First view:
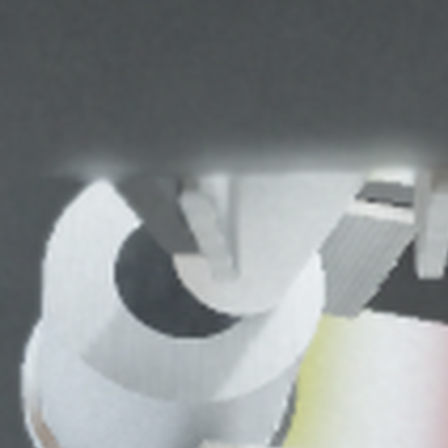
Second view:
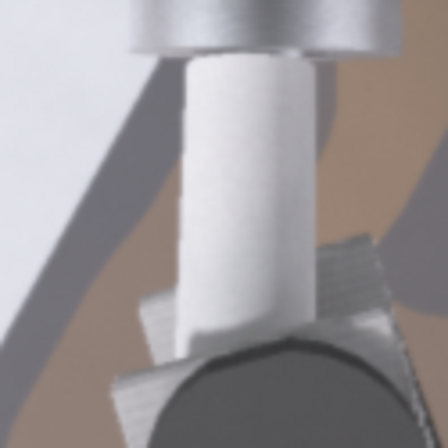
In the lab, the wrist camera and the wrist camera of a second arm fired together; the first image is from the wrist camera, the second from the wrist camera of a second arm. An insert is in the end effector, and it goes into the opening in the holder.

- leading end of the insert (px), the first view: (234, 258)
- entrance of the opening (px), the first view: (186, 273)
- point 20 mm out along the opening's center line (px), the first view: (215, 148)
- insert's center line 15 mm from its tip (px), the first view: (288, 171)
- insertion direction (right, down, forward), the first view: [-0.20, 0.57, 0.80]
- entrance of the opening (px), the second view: (265, 54)
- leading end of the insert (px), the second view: (251, 67)
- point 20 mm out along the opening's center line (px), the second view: (261, 277)
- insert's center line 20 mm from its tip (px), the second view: (246, 303)
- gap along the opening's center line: 0.14 cm
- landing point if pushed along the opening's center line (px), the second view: (251, 51)
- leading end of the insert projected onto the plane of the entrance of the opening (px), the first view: (232, 266)
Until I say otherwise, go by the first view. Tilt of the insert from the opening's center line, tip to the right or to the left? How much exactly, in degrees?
left, 9.1 degrees
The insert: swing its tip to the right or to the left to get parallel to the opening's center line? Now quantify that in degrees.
right, 9.1 degrees
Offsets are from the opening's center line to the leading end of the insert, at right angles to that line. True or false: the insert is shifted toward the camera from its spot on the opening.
False
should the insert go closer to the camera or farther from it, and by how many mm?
closer to the camera, 1.9 mm
